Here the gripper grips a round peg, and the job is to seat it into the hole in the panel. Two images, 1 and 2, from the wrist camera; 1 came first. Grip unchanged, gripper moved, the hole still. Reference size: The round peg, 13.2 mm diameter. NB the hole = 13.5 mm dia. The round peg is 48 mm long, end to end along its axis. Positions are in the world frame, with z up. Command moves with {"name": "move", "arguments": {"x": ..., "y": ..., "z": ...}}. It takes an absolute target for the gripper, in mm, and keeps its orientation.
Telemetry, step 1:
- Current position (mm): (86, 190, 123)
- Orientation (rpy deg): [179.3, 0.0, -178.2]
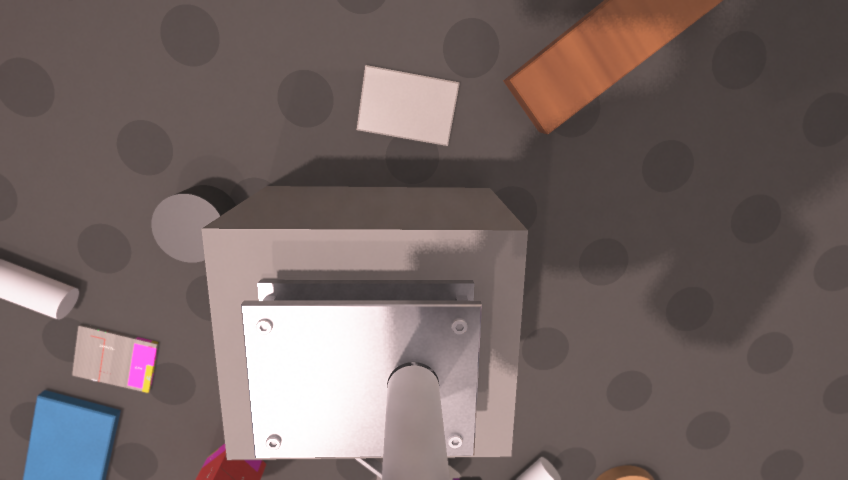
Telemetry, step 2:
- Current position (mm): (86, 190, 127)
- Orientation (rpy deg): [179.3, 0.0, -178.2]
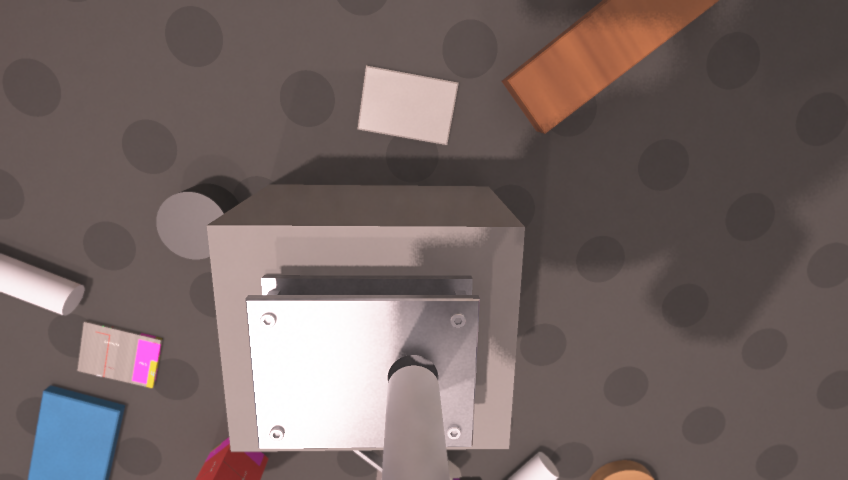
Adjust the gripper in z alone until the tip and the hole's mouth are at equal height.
{"name": "move", "arguments": {"x": 86, "y": 190, "z": 122}}

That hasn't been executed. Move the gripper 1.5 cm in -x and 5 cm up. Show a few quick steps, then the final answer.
Now at (86, 190, 127)
Move by (-15, 0, 50)
x: 86 - 15 = 71
y: 190 + 0 = 190
z: 127 + 50 = 177
=> {"name": "move", "arguments": {"x": 71, "y": 190, "z": 177}}

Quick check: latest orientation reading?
[179.3, 0.0, -178.2]
